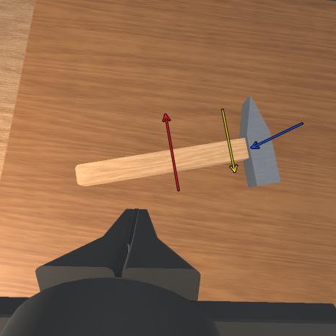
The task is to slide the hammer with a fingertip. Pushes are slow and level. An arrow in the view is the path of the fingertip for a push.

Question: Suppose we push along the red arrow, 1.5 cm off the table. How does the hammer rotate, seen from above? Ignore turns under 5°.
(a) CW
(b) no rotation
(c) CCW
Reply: a
